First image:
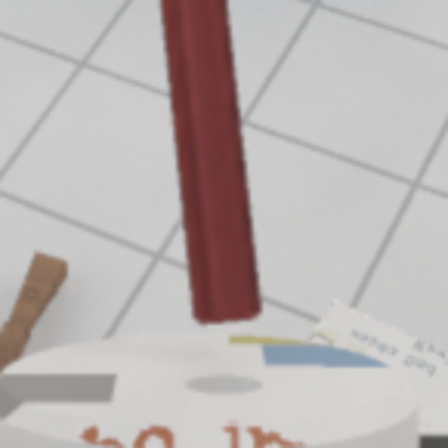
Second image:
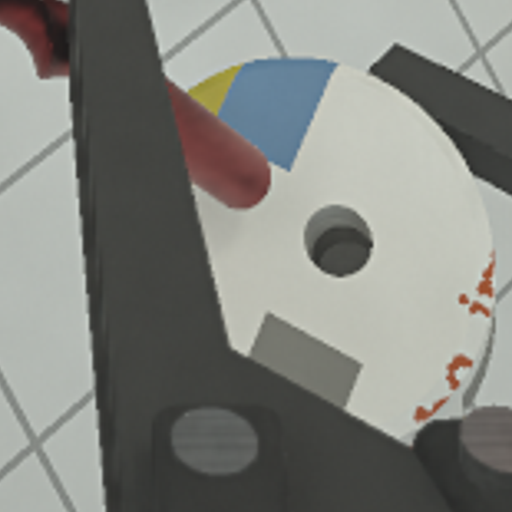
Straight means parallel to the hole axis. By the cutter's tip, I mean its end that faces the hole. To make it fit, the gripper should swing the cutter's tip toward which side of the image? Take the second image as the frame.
Left
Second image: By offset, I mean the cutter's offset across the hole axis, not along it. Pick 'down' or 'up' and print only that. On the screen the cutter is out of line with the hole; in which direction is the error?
up
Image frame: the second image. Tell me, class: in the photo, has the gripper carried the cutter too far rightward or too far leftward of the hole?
It has carried it too far leftward.
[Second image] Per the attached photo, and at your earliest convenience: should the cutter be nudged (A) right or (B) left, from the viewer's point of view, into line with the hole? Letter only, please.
A
